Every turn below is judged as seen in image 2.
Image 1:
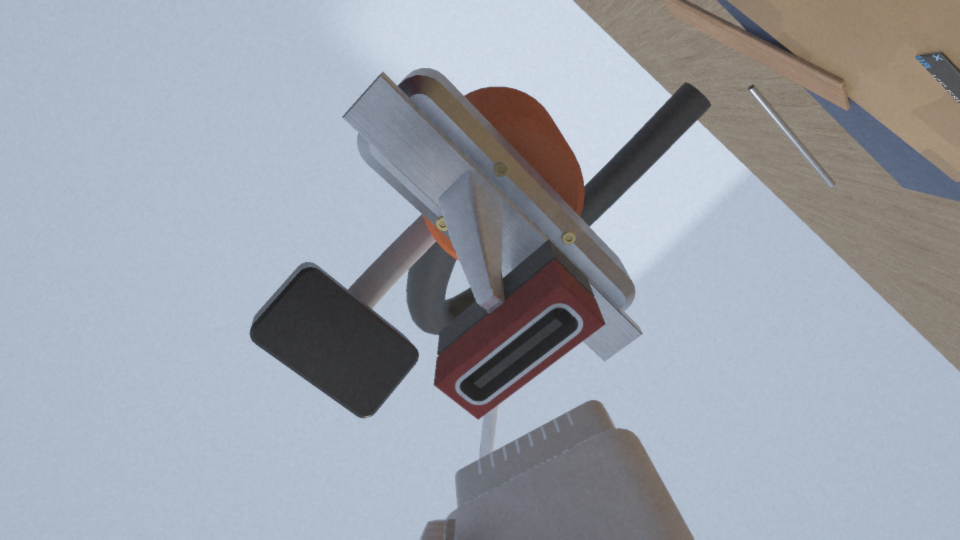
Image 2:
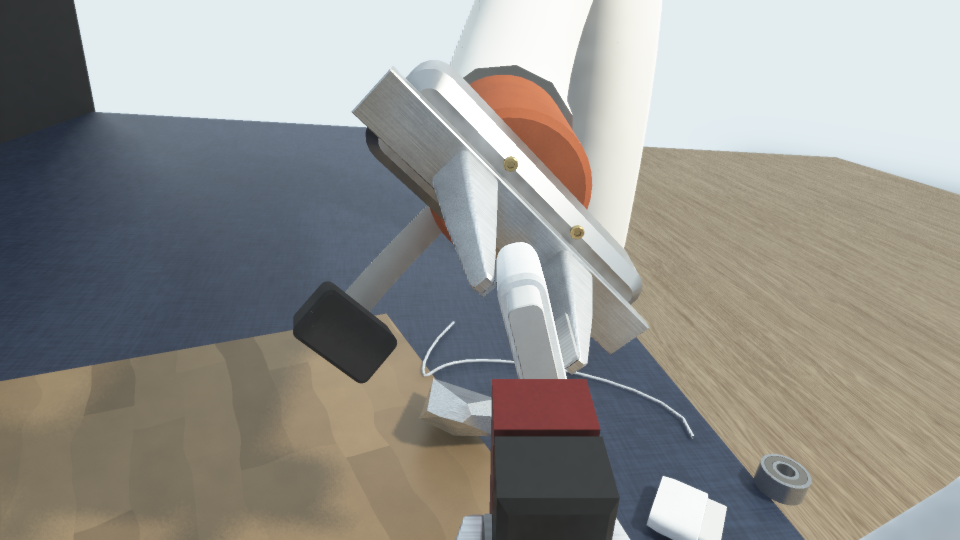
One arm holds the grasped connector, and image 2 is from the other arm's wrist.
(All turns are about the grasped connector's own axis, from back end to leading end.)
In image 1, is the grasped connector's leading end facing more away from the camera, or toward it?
away

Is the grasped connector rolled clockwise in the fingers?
yes

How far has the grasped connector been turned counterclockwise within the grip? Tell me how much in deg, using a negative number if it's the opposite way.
-30.5
